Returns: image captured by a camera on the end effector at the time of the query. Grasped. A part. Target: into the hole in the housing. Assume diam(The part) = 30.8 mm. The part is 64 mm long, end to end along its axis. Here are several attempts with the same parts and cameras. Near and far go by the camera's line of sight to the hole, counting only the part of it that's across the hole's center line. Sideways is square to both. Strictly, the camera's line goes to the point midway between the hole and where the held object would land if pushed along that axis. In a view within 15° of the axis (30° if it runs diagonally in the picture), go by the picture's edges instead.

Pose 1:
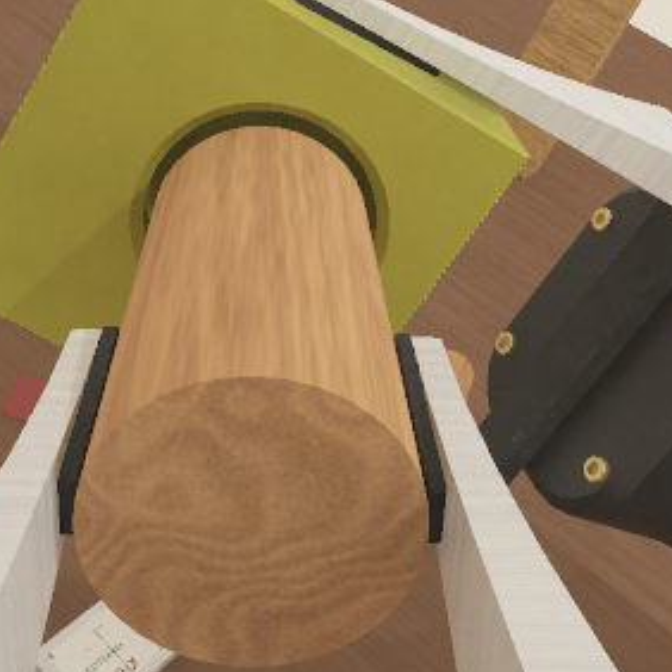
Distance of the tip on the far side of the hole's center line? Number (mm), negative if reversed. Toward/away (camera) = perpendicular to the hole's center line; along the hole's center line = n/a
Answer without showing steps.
0.0

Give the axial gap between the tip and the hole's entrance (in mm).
0.4

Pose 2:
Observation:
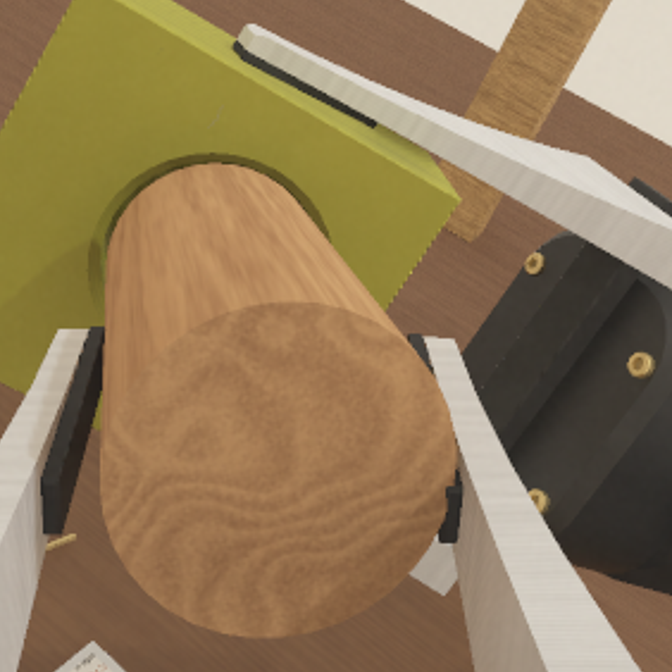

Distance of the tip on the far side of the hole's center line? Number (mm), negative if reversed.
-3.5

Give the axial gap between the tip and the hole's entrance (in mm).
7.4

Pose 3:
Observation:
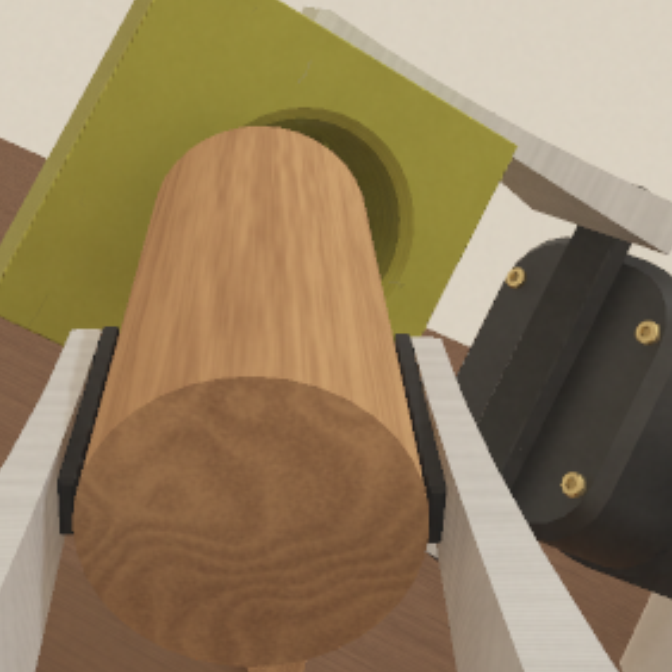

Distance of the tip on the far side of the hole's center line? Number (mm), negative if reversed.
-10.2

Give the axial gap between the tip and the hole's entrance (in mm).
11.6

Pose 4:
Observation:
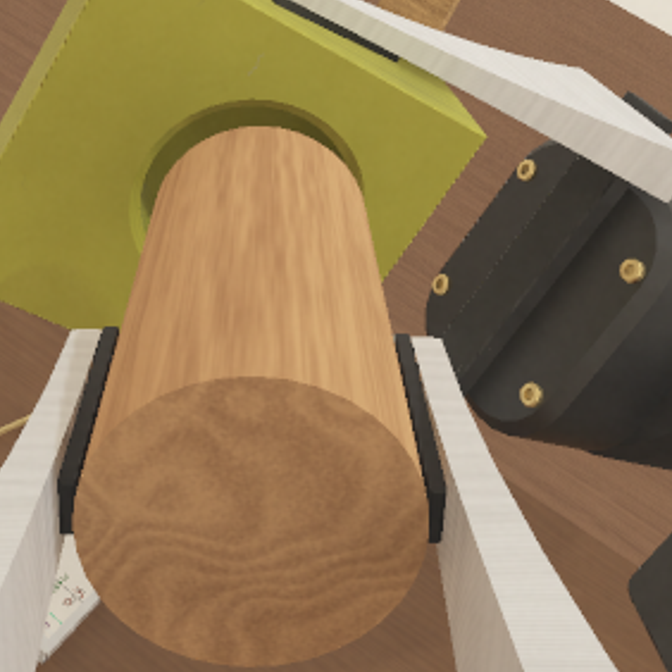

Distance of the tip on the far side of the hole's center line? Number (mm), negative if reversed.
-4.5

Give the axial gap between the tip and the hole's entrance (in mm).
14.5

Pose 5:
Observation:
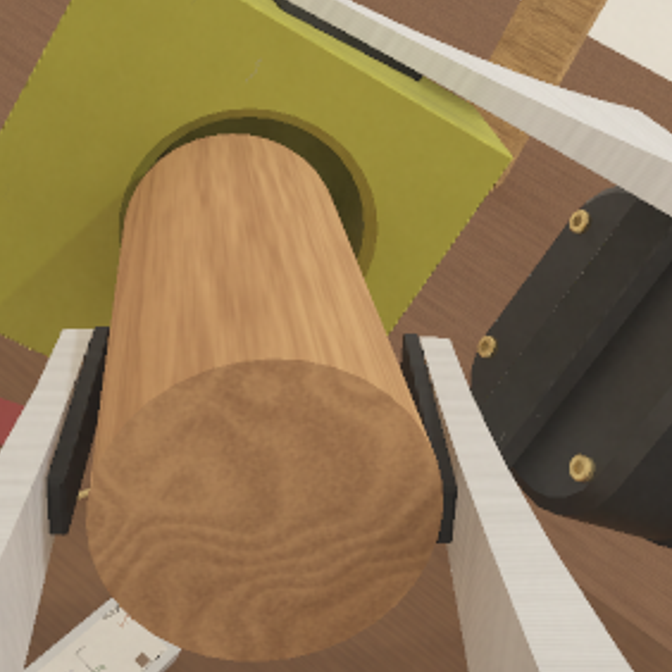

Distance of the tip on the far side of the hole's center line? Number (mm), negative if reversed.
0.1

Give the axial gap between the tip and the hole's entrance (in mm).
0.9

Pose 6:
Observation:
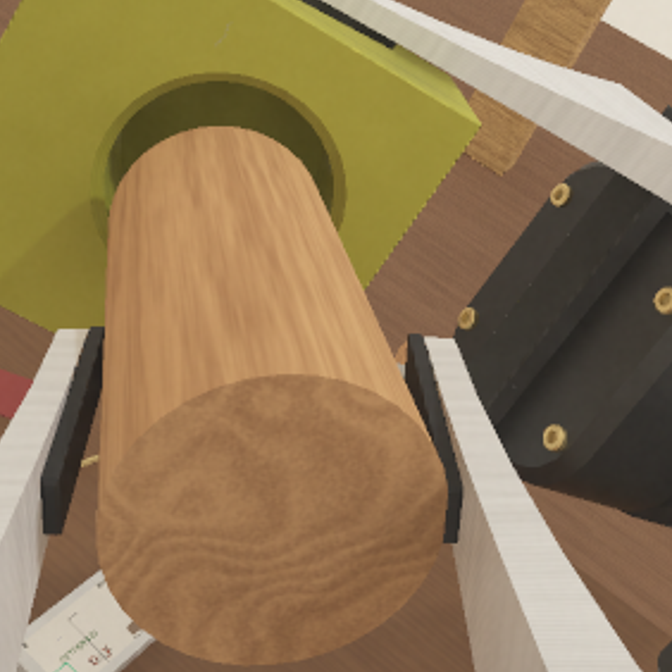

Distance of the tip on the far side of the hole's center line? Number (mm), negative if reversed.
3.1

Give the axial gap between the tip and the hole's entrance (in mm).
4.5

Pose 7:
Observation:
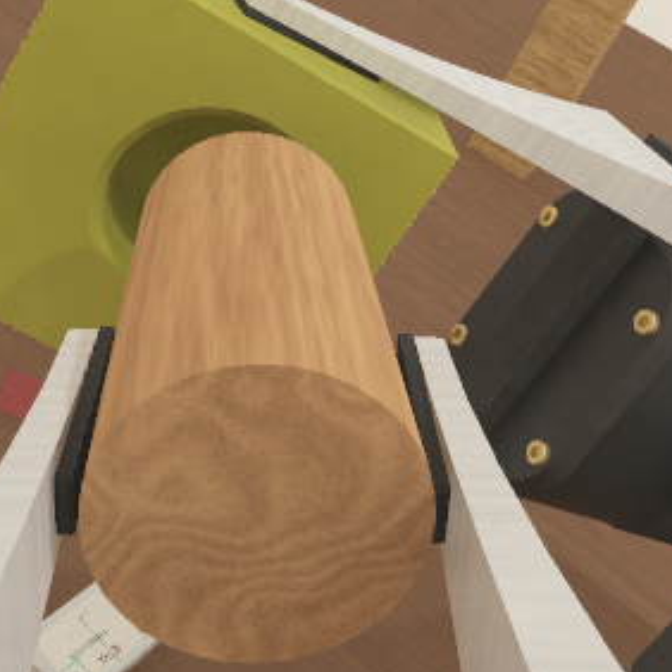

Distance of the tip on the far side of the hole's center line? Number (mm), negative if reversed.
-3.8

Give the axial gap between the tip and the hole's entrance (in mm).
11.2

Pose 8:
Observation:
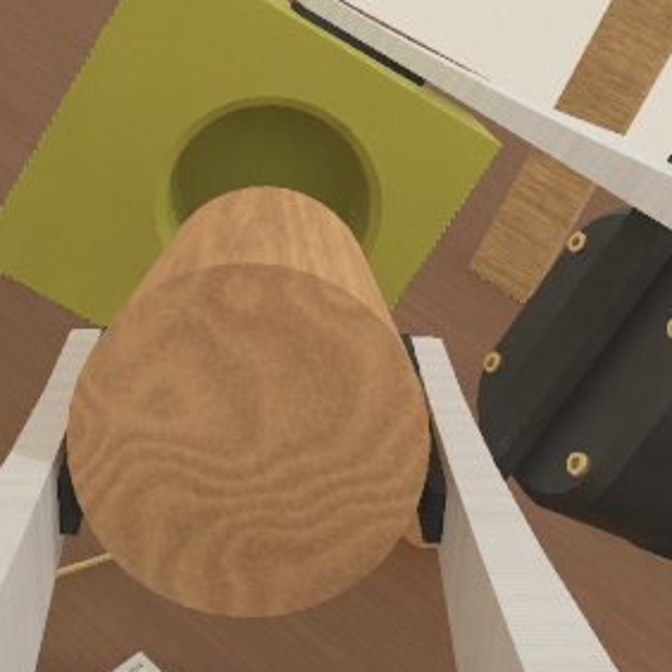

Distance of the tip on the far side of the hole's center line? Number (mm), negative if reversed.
6.5

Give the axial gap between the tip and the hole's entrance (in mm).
21.6
